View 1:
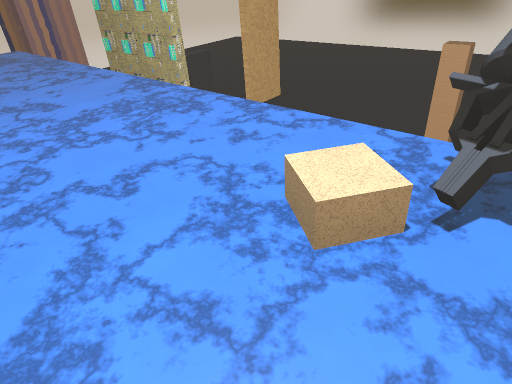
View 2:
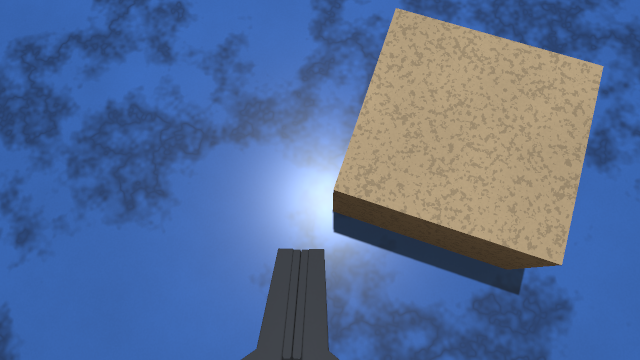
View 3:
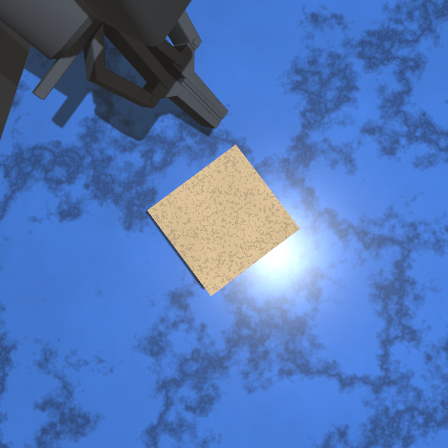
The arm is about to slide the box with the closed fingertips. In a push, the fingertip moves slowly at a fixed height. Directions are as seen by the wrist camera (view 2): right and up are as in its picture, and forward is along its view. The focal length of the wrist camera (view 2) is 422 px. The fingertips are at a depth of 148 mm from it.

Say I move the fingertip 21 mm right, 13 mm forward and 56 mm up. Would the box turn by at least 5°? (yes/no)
yes
